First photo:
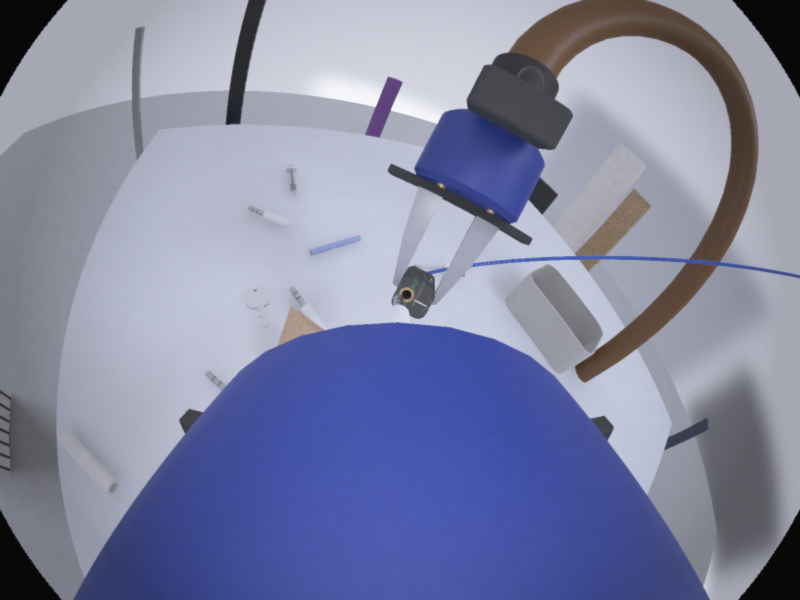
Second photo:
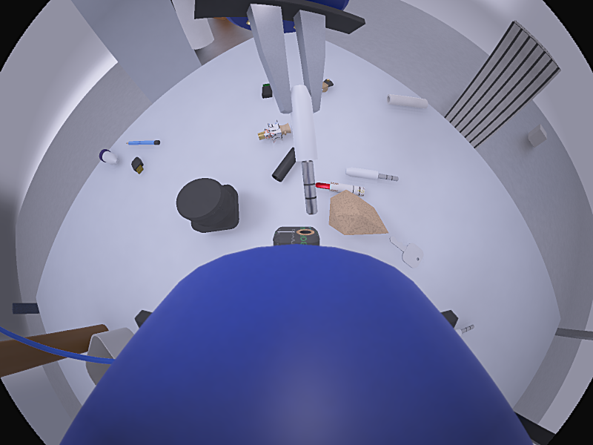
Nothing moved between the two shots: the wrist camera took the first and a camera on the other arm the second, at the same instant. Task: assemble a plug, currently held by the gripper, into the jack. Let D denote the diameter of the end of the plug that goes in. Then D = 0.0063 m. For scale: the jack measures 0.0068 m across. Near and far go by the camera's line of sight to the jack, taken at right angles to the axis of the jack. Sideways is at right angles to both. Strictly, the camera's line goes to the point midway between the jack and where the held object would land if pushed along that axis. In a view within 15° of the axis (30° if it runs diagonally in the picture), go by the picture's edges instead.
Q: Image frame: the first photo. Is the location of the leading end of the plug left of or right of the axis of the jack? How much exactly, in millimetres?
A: 4 mm left

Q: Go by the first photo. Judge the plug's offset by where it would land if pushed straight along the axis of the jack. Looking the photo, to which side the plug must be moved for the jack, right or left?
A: Right

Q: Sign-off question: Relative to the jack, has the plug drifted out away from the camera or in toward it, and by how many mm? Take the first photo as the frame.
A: Out away from the camera, 1 mm

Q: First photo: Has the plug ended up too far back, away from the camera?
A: Yes

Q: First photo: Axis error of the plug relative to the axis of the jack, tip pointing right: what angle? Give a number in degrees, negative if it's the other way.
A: -6

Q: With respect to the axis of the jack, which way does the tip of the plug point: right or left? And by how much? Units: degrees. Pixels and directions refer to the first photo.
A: 6° left
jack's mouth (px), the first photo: [406, 294]
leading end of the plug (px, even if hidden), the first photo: [398, 299]
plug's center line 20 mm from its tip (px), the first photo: [398, 309]
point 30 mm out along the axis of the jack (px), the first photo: [401, 308]
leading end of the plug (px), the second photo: [312, 213]
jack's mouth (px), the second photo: [305, 232]
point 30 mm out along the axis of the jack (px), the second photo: [305, 178]
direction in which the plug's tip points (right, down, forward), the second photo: [0.11, 0.94, 0.33]
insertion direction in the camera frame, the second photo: [0.00, 0.96, 0.29]
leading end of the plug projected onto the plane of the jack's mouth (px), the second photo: [311, 231]
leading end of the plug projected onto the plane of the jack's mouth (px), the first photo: [400, 294]

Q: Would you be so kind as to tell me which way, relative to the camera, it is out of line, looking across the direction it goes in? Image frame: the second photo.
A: Away from the camera

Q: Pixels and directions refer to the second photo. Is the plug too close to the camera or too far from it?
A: Too far
